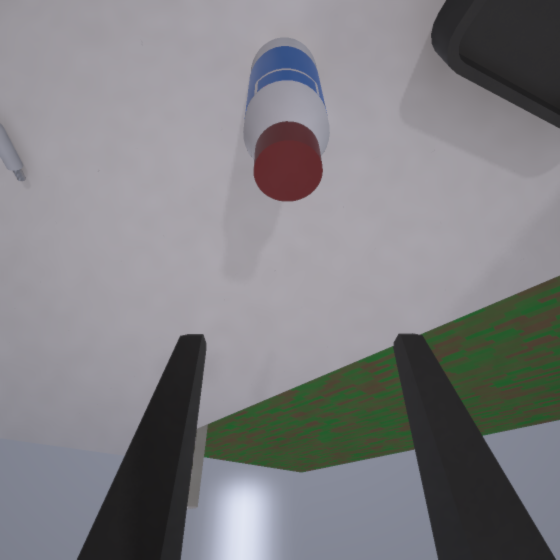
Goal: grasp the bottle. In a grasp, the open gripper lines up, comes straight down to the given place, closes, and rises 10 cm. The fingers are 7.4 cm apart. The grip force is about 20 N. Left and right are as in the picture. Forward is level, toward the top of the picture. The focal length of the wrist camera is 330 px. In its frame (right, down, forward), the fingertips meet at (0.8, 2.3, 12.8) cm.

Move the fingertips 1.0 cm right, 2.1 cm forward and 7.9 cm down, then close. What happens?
A finger catches its edge, and pushes it aside.

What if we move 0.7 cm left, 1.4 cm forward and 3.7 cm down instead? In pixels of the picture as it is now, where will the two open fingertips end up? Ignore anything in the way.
(193, 244) and (367, 244)

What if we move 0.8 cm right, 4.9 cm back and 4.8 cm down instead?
(243, 307) and (367, 307)
